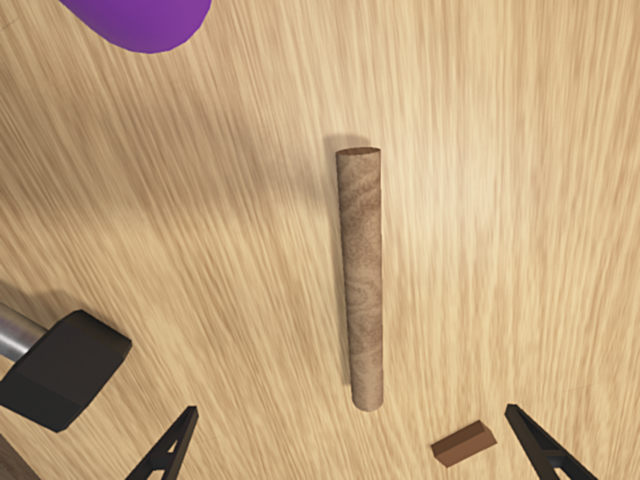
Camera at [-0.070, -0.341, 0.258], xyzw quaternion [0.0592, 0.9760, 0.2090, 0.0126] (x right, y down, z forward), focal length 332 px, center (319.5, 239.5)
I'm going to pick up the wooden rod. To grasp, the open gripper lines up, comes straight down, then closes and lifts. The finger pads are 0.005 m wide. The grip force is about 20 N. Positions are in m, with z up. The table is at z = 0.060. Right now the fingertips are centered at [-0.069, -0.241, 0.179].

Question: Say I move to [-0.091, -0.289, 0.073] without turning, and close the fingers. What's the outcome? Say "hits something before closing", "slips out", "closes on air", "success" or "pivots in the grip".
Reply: success

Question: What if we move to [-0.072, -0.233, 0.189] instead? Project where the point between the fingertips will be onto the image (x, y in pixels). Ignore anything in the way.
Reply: [365, 454]

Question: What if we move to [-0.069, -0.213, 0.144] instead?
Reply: [350, 387]

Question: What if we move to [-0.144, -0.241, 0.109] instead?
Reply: [483, 280]

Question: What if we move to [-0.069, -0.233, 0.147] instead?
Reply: [346, 360]
